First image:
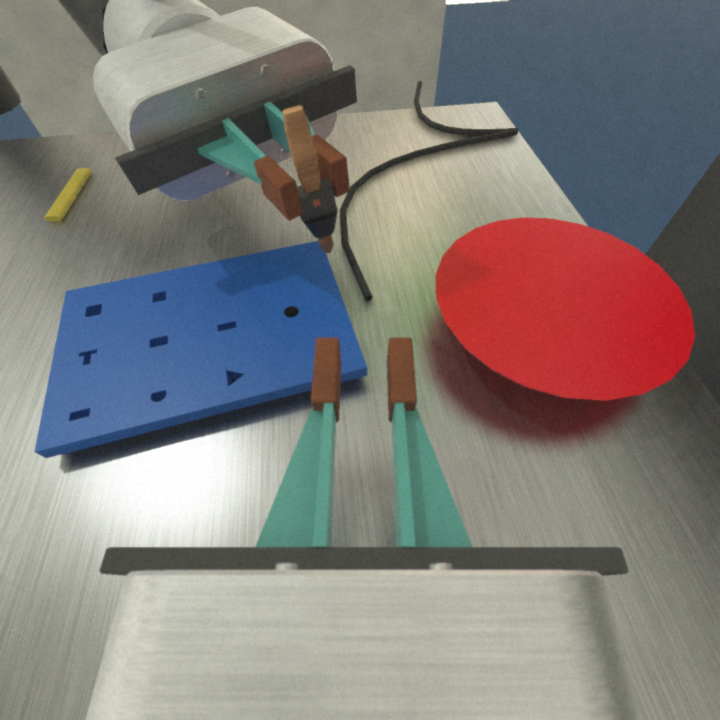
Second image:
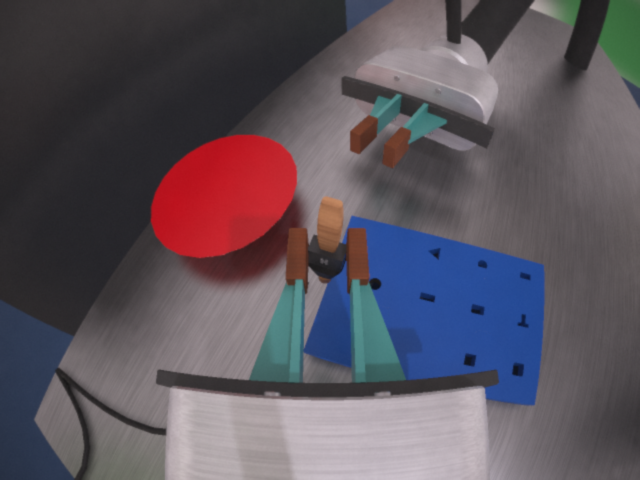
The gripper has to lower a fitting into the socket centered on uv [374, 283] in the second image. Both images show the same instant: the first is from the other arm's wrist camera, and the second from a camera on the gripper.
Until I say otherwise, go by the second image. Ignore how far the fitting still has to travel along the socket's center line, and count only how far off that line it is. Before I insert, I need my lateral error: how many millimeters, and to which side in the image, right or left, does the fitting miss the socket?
29.7 mm, left
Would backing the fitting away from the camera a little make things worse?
No
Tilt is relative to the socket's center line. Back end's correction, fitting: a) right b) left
b
